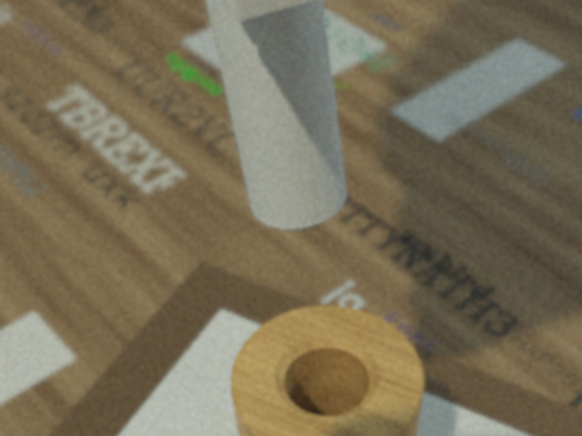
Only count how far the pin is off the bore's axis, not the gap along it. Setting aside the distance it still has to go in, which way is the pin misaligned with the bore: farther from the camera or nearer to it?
Farther

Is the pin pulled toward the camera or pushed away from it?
pushed

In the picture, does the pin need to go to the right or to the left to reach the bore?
It needs to go to the right.

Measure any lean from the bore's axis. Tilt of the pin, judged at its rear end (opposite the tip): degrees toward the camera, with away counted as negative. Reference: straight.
-6°

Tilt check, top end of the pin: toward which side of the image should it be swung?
Right

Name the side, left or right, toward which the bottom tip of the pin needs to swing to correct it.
left
